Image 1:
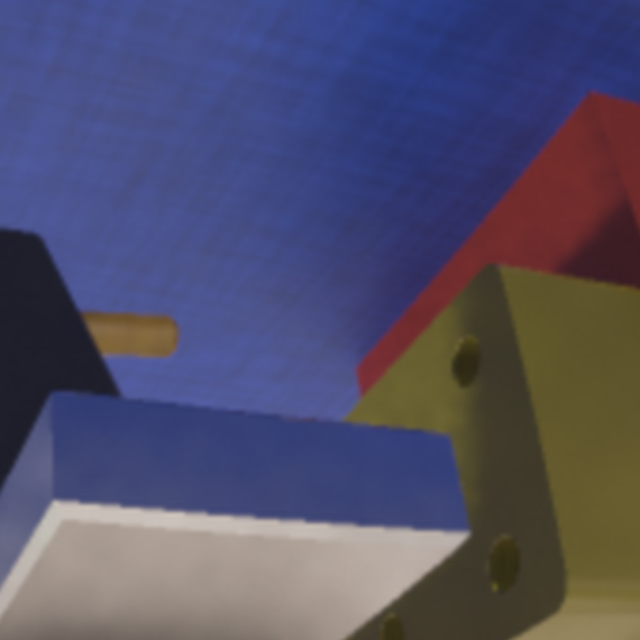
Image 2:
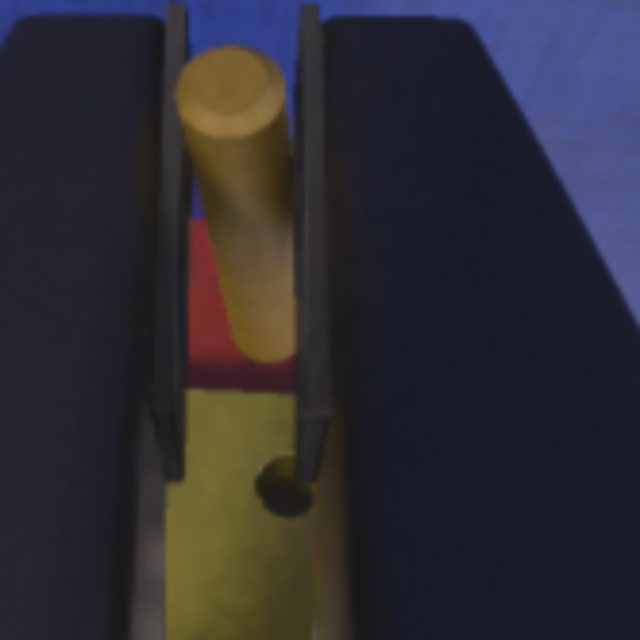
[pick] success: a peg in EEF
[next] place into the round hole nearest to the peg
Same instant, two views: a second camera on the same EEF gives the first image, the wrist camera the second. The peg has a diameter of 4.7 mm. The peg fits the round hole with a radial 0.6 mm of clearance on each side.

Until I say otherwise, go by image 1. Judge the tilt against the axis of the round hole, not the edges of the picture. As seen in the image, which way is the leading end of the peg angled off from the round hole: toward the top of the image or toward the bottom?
top
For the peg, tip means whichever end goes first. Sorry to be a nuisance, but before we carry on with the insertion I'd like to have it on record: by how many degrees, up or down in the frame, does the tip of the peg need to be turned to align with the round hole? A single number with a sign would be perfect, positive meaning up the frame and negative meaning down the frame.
-4°
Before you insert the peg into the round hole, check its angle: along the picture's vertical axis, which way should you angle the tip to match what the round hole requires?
Down
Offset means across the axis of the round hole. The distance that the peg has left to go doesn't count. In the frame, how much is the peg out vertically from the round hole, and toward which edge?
1.4 mm, toward the bottom edge
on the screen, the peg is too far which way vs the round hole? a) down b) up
a
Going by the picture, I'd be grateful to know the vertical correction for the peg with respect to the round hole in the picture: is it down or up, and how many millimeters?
Up, 1.4 mm
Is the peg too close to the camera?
No.
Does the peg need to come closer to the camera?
Yes.
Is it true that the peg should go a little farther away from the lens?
No
